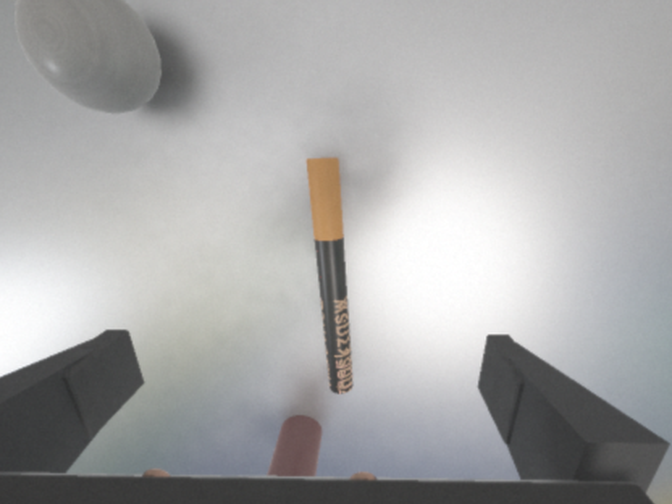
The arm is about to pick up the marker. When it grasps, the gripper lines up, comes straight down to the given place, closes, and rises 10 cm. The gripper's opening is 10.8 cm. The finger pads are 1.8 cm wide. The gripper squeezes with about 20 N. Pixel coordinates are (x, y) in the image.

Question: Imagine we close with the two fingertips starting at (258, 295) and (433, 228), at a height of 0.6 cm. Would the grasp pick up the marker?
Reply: Yes.
